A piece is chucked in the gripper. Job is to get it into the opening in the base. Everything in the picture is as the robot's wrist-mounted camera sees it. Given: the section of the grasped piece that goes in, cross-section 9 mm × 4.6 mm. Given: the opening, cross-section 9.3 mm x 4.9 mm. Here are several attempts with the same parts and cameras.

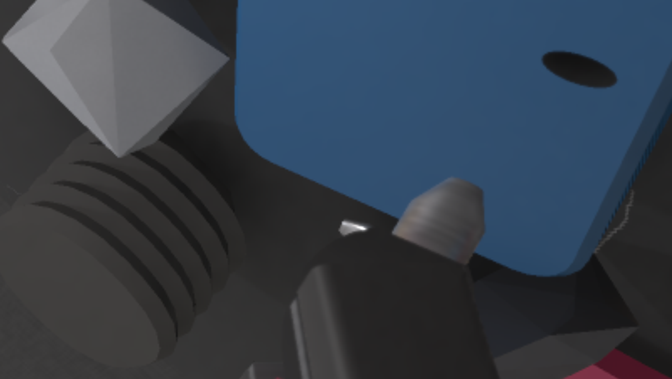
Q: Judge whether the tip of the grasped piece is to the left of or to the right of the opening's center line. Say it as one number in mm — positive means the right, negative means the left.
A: -3.5
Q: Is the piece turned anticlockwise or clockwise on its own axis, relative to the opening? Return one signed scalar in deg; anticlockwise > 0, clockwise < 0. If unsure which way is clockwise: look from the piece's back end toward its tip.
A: 1.2
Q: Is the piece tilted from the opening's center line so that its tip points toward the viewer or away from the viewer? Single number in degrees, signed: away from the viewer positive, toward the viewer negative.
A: -13.1
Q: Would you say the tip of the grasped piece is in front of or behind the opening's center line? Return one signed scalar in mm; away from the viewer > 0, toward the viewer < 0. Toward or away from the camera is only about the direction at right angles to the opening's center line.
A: 0.2
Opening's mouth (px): (578, 69)
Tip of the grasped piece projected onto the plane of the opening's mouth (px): (552, 58)

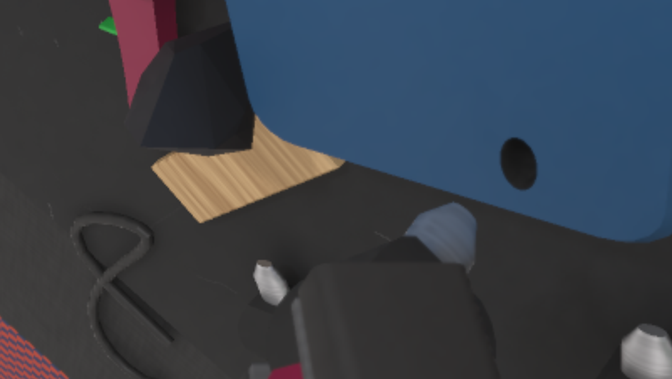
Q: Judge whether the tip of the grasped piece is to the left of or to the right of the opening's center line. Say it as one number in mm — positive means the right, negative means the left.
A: -1.3
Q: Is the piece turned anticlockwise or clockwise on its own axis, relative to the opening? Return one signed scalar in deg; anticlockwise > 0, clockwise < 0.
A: 41.8
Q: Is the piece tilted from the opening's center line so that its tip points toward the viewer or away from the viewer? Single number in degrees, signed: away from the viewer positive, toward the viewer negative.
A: 2.8
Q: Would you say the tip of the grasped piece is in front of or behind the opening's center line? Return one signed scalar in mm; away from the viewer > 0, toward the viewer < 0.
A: -2.4
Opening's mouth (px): (518, 164)
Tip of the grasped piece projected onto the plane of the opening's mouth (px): (517, 148)

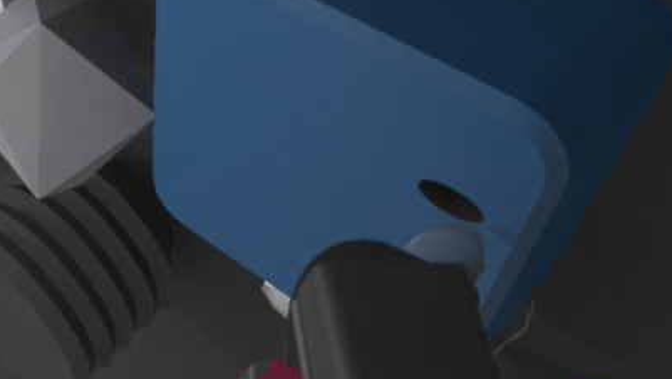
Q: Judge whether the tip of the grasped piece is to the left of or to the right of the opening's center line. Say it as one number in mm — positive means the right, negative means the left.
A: 4.0
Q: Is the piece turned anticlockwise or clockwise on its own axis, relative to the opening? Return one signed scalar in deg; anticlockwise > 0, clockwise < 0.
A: 8.0
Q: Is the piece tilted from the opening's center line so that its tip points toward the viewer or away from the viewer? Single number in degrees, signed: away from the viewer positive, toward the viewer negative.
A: 5.8
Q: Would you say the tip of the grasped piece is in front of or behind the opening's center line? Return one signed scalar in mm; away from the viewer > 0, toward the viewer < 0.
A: -0.9
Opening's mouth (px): (450, 201)
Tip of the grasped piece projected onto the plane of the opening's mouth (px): (479, 217)

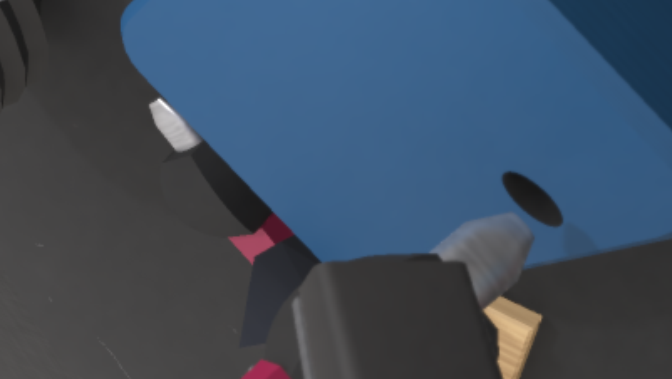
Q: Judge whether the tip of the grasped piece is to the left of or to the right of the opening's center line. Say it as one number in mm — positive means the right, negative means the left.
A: 0.8
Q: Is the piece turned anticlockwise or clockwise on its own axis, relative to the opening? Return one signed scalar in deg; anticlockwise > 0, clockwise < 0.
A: 1.5
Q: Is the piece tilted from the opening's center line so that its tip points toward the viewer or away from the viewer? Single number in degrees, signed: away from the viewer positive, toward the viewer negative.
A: -12.5
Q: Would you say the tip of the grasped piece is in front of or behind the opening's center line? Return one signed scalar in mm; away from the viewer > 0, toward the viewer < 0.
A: -2.0
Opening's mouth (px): (532, 199)
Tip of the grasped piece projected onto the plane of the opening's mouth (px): (544, 193)

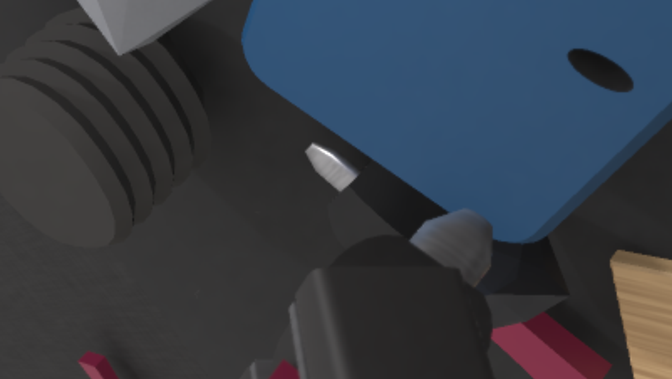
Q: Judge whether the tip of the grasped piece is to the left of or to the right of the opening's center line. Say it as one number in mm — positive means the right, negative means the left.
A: 0.0
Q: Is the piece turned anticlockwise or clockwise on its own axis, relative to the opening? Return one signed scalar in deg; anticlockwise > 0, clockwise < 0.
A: 0.0
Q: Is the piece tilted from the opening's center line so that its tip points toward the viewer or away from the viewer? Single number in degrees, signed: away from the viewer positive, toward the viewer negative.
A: 0.0
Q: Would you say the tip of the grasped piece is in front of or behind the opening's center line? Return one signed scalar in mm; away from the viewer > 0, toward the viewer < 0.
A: 0.0
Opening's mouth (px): (600, 70)
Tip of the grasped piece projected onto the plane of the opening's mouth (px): (600, 70)

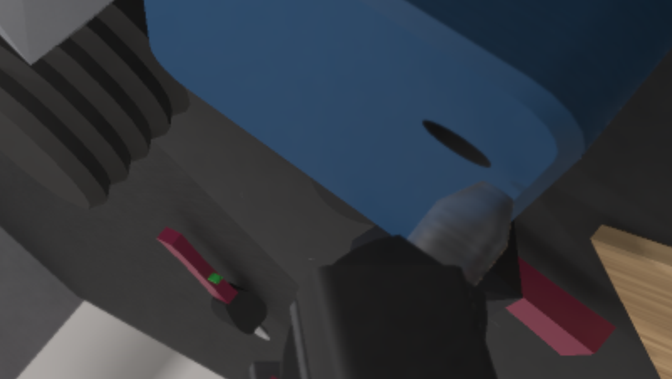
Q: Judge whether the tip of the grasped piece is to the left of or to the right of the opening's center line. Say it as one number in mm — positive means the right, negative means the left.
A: 6.9
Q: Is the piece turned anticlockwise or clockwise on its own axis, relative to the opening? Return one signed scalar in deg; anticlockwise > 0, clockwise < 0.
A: 0.0
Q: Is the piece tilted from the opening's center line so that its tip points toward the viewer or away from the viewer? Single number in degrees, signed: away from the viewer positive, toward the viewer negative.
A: -3.5
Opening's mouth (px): (456, 143)
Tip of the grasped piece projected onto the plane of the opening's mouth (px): (508, 178)

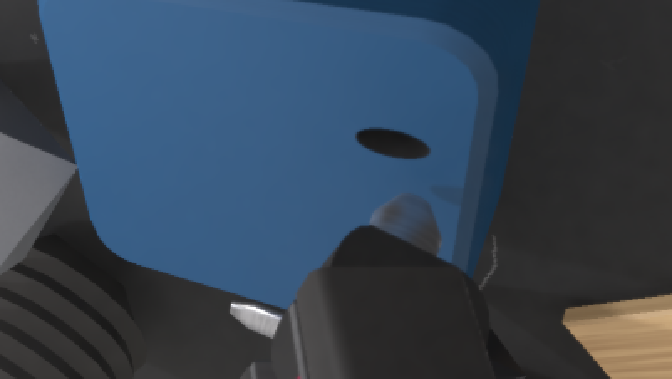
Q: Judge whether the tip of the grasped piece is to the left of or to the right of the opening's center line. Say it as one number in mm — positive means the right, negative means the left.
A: 5.2
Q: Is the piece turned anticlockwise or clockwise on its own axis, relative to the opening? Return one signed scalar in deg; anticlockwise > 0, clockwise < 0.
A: -22.9
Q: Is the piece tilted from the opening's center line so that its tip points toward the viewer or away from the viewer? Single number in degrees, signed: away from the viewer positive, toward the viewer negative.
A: 4.3
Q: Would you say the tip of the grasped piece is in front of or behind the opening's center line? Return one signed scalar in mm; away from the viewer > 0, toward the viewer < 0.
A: 6.1
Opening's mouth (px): (392, 143)
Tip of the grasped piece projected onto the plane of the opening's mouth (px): (420, 187)

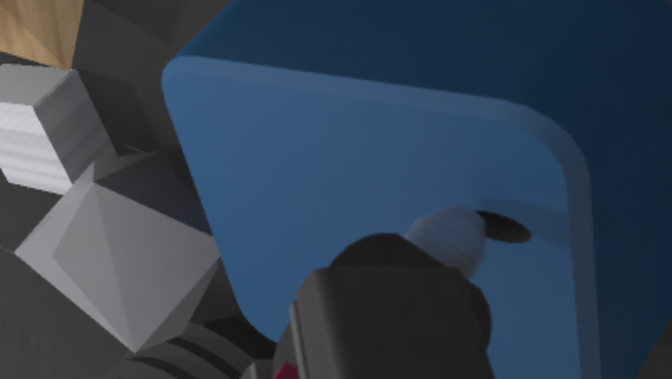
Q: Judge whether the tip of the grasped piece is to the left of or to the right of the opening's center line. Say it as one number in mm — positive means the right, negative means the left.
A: -3.1
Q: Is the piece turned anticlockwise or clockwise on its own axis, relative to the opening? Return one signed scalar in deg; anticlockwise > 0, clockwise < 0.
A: -32.1
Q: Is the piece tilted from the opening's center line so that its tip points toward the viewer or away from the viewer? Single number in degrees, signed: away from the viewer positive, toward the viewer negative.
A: -0.8
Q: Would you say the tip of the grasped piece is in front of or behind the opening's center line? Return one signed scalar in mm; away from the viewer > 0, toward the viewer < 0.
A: -1.9
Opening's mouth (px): (493, 226)
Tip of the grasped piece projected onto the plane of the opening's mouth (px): (476, 205)
